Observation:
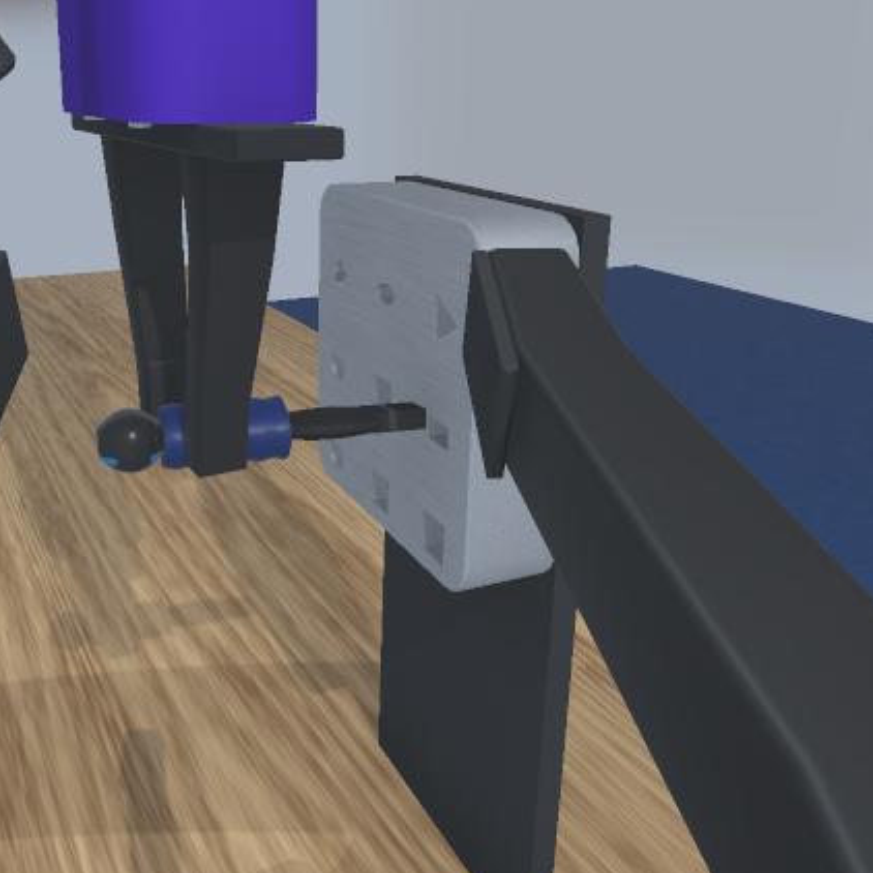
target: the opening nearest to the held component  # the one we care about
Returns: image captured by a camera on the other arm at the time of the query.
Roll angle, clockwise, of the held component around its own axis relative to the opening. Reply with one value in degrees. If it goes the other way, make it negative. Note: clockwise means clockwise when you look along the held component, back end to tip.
-9
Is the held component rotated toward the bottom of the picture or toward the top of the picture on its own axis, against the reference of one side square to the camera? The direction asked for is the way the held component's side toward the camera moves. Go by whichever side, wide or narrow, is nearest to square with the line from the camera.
Down
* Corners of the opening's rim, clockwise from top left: [427, 414], [448, 428], [447, 451], [426, 436]
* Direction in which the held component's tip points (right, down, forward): [0.96, -0.06, 0.27]
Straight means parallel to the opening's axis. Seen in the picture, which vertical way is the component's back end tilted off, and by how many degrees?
Up, 3°
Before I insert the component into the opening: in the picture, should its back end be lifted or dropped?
Dropped
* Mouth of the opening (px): [437, 432]
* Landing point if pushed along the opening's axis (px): [429, 413]
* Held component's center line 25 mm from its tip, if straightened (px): [334, 426]
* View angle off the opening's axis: 62°
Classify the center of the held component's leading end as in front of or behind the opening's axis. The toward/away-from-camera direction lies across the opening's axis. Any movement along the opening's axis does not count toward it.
Behind
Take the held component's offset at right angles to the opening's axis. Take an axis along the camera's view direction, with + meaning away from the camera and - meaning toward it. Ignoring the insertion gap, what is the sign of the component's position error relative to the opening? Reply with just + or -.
+
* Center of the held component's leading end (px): [419, 414]
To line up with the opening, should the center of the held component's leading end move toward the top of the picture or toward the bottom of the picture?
Down
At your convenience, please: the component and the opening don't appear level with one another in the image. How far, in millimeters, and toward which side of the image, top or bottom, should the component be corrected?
Toward the bottom, 5.3 mm
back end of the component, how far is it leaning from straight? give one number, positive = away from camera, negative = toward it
+6°
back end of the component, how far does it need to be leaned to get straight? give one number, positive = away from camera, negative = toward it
-6°
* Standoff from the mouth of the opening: 3.1 mm
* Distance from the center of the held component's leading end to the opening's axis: 6.0 mm
